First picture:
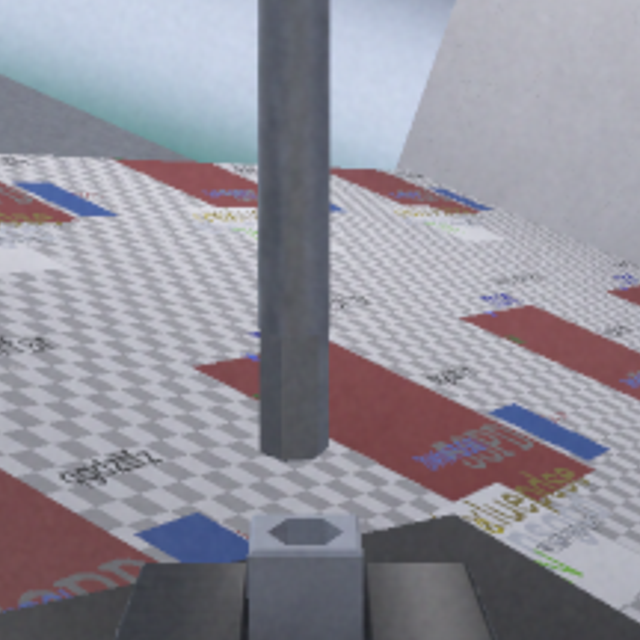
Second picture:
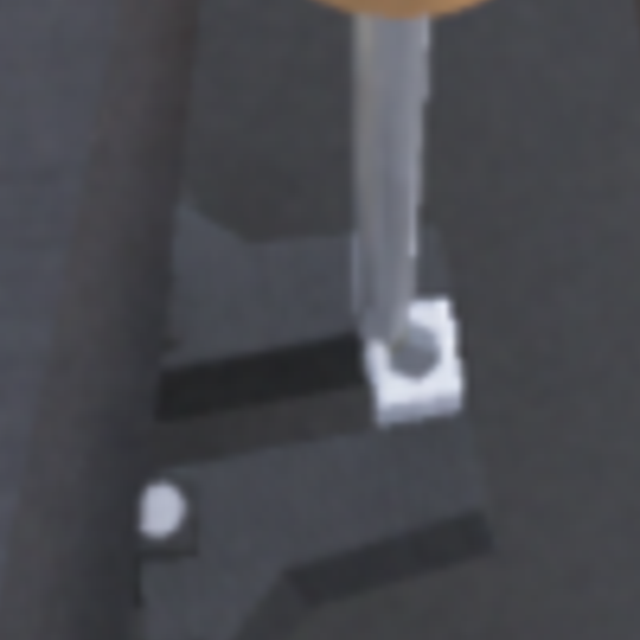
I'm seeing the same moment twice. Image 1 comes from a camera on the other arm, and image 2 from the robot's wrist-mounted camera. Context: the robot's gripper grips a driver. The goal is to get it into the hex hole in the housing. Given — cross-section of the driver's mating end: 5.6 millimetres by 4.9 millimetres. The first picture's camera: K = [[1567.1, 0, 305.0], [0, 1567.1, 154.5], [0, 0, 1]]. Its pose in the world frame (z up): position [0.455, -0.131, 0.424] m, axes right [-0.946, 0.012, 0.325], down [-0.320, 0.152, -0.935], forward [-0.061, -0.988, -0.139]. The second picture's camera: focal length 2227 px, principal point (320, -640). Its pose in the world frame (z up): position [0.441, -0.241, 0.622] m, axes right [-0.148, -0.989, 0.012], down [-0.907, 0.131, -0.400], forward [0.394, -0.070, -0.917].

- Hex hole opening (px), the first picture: (305, 531)
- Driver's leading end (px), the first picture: (294, 452)
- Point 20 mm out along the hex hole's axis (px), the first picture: (305, 292)
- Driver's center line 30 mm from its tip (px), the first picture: (294, 73)
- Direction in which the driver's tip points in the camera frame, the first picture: [0.00, 0.99, 0.12]
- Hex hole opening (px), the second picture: (413, 351)
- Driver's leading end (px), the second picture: (381, 319)
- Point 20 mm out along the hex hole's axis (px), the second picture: (412, 277)
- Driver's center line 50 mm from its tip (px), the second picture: (389, 98)
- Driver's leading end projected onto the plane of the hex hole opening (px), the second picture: (382, 346)
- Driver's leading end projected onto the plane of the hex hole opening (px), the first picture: (294, 546)
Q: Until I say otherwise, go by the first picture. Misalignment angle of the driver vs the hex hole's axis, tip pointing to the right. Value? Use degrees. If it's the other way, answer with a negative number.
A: 0
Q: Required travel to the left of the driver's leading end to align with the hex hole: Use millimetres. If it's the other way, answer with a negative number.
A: -0.9
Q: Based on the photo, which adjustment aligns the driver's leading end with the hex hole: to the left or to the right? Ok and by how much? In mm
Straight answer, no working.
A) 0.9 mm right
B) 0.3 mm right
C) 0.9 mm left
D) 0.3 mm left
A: A
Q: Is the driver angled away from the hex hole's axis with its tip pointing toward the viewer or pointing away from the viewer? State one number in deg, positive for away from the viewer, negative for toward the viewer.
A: -2
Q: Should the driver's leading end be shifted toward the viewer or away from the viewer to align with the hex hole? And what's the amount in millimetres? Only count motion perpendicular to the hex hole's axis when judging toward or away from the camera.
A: Away, 2.9 mm
